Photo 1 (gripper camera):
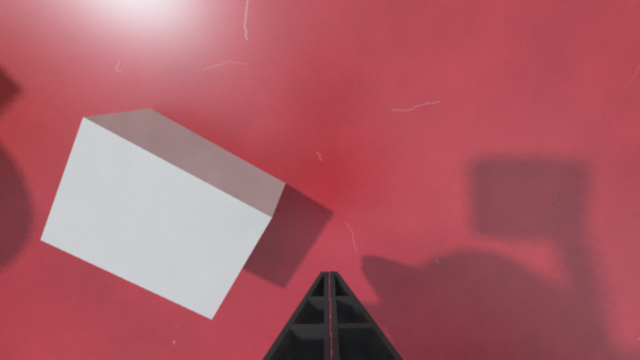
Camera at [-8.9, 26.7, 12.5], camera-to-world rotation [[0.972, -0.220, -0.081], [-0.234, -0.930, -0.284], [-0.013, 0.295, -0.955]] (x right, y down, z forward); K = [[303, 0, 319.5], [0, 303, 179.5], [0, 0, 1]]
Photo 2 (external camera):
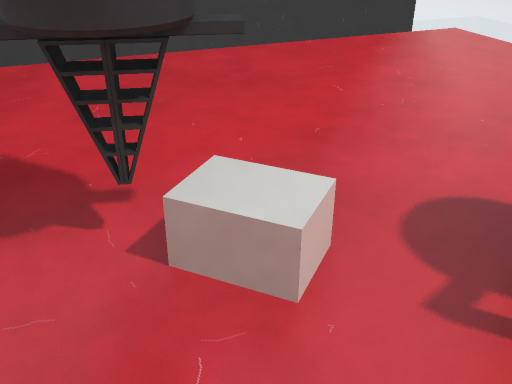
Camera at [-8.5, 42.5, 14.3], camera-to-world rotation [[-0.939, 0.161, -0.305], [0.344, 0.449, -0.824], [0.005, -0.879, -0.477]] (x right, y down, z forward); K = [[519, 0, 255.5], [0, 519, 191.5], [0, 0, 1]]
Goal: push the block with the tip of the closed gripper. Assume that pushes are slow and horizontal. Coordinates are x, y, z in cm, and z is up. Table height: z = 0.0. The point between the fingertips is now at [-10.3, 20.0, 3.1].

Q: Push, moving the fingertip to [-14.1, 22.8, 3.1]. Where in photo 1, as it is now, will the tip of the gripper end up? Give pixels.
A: [205, 237]

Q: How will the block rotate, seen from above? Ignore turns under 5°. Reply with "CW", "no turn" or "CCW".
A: no turn

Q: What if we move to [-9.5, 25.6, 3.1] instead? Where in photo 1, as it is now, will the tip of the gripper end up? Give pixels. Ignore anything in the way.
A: [312, 125]

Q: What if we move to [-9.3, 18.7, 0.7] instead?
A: [355, 268]

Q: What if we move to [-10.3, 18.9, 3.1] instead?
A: [336, 305]

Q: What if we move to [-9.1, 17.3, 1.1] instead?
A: [367, 299]
